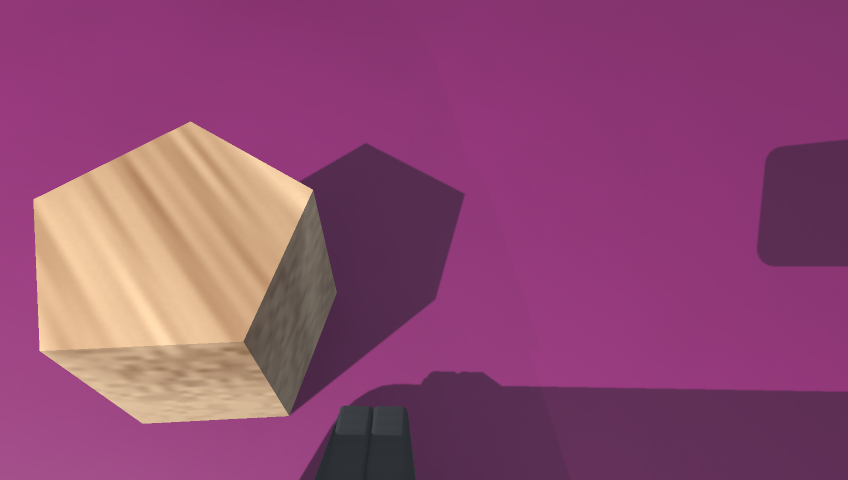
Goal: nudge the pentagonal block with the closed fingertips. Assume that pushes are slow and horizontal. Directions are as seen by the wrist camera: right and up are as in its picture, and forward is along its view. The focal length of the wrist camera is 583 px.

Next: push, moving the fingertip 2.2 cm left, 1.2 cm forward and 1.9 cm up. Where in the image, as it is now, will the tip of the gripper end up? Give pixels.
(276, 347)

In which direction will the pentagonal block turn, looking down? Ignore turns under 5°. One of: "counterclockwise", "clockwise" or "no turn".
no turn

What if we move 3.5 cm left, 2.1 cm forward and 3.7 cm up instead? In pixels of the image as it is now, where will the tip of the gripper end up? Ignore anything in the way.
(227, 262)
